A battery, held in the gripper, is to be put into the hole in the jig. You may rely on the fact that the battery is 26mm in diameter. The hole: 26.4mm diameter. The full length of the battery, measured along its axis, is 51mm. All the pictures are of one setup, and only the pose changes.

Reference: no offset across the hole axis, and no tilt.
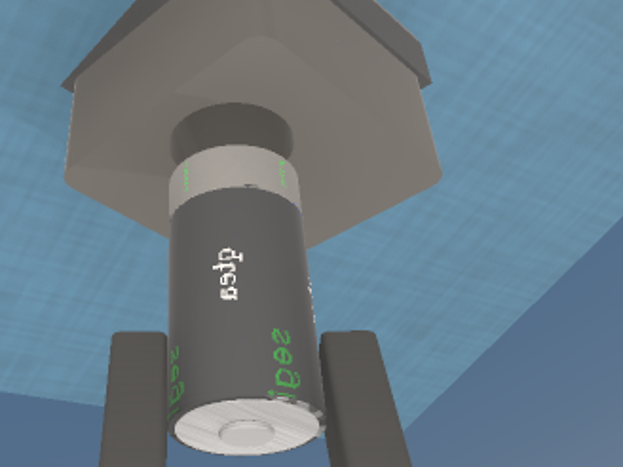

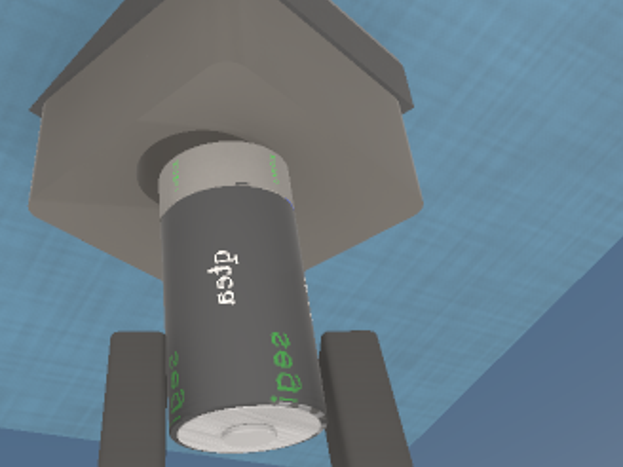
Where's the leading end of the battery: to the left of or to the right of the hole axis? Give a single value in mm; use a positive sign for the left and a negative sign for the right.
-4
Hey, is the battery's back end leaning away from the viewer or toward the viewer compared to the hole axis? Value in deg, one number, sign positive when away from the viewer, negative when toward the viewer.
4.6
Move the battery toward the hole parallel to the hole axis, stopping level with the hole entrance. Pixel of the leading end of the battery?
[223, 174]
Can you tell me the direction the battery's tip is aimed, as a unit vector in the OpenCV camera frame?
[-0.05, -0.80, 0.59]

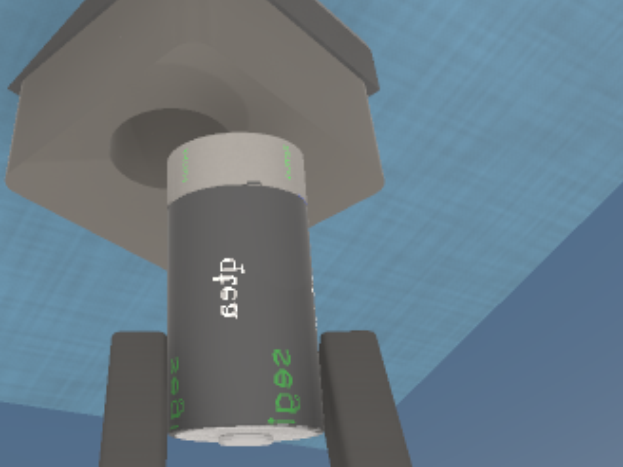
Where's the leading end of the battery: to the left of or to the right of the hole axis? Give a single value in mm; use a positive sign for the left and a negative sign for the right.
-13
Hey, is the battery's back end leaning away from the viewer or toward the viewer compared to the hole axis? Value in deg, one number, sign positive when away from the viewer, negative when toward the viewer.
14.9
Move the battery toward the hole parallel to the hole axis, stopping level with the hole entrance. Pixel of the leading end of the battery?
[232, 120]
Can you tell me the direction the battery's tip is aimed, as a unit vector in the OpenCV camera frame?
[-0.01, -0.91, 0.43]

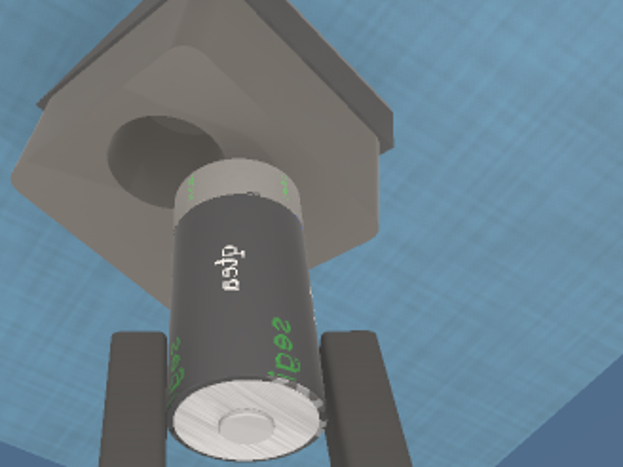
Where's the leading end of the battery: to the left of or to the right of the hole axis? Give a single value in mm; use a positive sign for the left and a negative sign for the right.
-17
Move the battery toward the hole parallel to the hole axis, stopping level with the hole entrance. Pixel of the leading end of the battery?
[241, 181]
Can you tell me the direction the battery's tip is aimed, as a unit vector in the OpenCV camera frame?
[0.02, -0.65, 0.76]

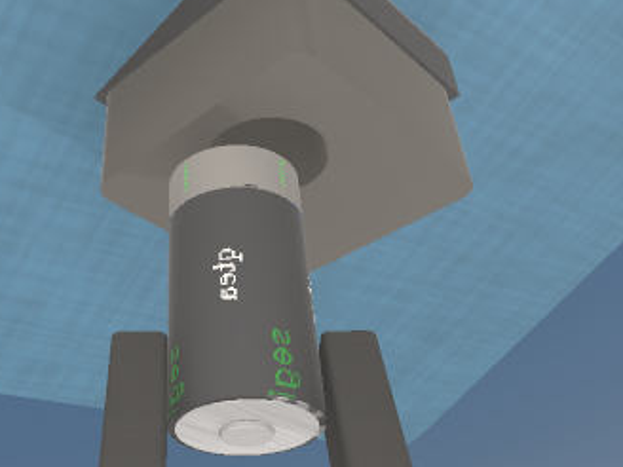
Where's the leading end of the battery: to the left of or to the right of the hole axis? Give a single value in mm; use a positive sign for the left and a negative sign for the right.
7
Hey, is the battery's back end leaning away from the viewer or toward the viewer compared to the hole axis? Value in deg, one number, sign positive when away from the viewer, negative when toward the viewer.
0.0
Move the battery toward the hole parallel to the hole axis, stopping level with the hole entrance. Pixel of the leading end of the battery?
[231, 147]
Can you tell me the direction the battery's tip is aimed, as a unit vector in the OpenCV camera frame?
[0.00, -0.77, 0.64]

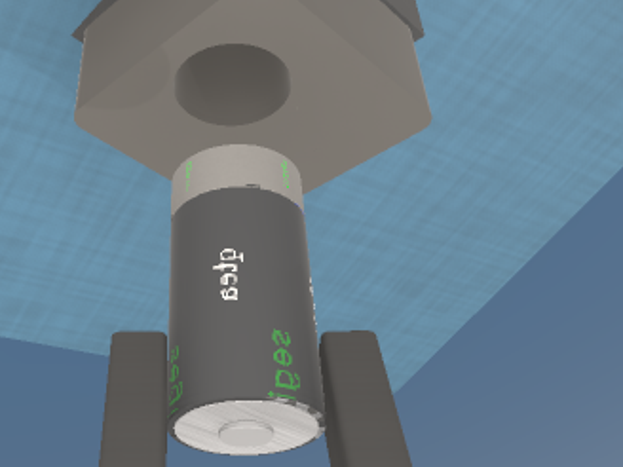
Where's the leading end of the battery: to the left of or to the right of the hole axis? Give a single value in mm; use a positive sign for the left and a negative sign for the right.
0
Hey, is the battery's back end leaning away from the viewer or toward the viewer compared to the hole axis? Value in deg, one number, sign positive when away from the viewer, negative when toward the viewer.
0.0
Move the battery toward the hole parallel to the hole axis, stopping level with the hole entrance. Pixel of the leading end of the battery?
[232, 87]
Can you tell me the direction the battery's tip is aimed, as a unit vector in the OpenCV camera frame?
[0.01, -0.77, 0.64]

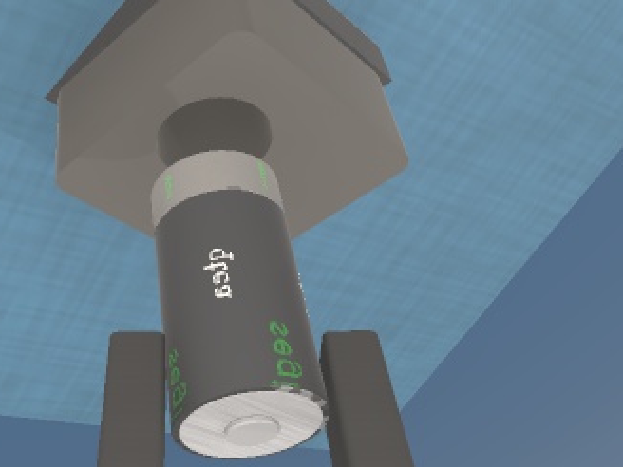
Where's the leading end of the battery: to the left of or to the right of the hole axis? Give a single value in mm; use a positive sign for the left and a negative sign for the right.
2
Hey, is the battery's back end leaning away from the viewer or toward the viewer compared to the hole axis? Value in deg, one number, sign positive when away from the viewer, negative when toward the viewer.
-0.2
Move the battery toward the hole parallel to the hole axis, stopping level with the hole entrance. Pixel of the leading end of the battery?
[205, 127]
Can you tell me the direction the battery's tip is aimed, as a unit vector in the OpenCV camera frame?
[-0.09, -0.72, 0.69]
